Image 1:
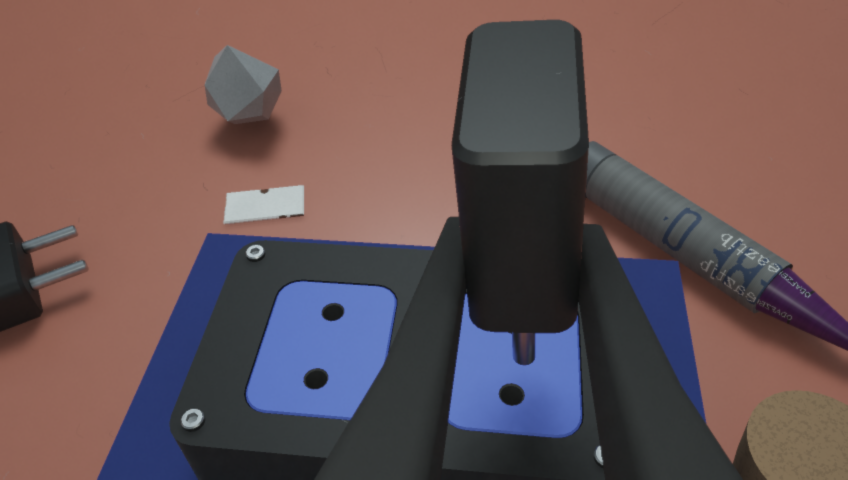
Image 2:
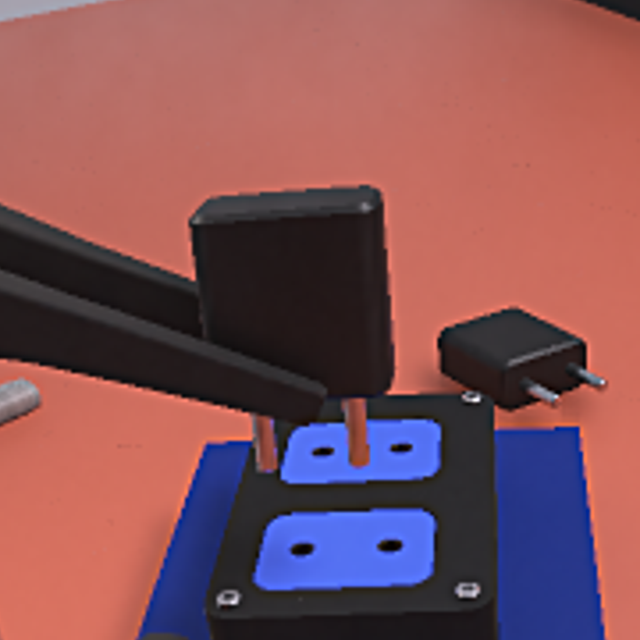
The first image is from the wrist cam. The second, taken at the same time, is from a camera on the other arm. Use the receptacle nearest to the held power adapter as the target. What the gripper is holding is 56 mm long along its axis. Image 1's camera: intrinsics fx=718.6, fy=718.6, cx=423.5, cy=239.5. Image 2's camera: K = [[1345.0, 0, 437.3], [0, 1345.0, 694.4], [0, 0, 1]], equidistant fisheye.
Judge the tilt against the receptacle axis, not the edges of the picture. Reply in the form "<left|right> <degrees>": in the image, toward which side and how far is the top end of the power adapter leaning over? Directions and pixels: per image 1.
left 4.3

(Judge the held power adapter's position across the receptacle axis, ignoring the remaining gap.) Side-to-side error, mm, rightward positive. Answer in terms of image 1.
1.7 mm

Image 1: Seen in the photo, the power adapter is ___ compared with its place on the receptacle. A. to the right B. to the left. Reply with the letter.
A

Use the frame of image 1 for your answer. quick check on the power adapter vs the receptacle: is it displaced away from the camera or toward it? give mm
toward the camera, 4.4 mm

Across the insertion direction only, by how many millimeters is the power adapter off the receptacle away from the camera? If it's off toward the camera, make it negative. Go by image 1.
-4.4 mm

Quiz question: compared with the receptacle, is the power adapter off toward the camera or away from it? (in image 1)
Toward it
